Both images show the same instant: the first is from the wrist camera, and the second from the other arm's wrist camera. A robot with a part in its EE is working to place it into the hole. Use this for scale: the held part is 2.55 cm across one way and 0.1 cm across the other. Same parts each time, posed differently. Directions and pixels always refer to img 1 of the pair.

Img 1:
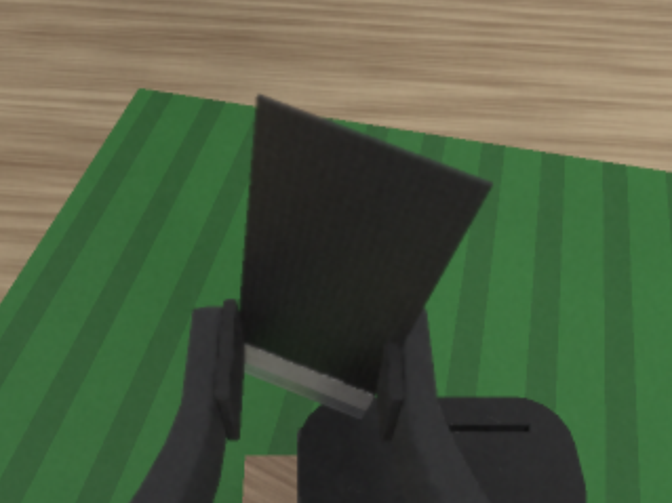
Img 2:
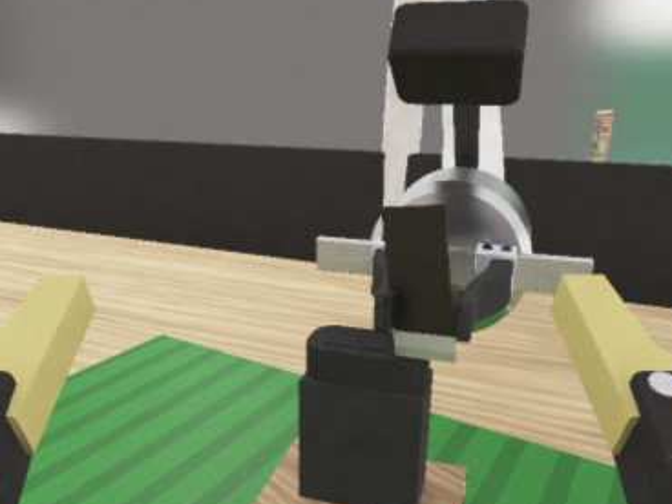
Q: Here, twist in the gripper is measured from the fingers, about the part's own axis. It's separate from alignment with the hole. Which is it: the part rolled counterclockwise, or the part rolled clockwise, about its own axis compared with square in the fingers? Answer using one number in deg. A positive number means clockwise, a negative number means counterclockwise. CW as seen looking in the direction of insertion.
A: 20
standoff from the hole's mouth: 2 mm

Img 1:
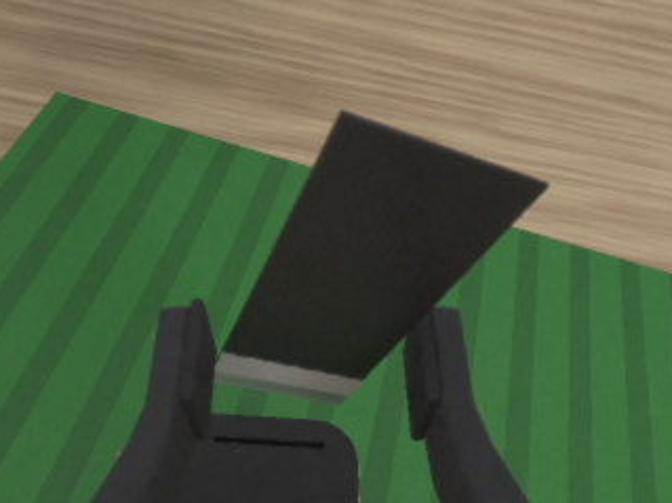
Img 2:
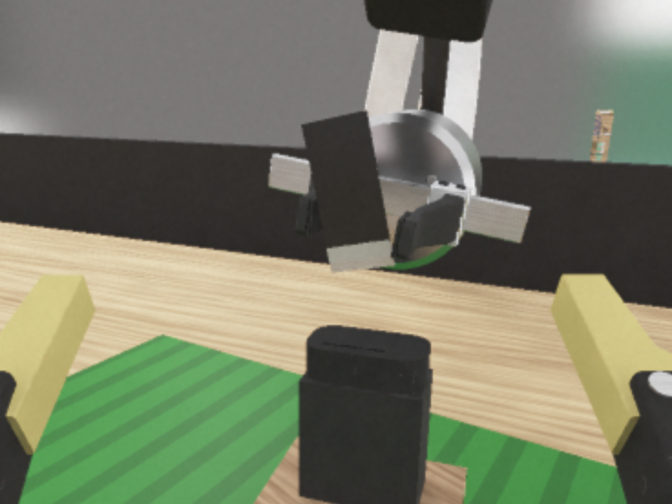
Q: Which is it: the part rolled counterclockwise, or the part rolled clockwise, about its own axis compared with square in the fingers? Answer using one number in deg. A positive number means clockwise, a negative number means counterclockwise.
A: 0
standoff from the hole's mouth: 32 mm

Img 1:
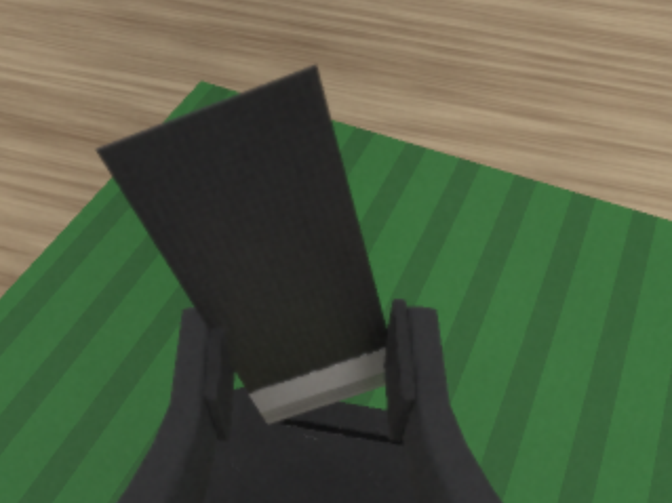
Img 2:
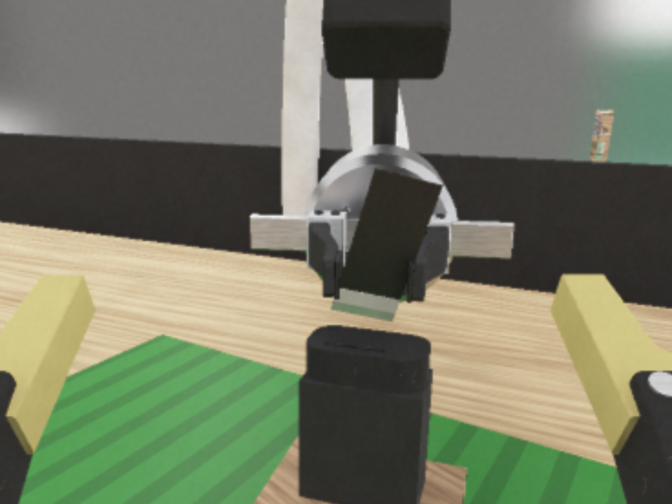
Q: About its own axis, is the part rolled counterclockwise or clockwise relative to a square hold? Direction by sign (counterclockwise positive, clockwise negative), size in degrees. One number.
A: 11
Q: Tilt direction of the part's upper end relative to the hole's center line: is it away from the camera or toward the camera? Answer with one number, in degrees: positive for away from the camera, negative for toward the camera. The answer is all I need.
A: 5
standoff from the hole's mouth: 14 mm
